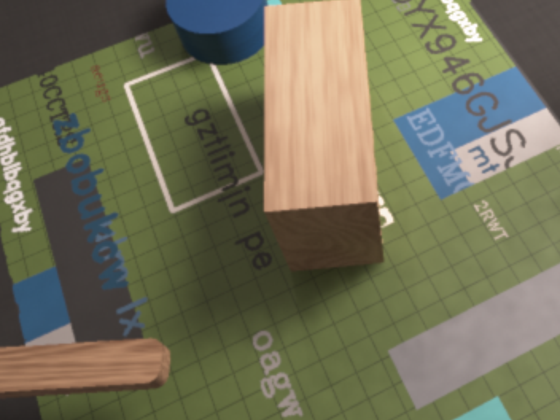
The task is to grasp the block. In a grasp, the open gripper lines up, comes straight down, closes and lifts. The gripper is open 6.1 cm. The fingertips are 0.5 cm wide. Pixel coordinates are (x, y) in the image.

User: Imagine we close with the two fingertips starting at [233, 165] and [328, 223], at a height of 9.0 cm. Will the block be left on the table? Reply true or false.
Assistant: true
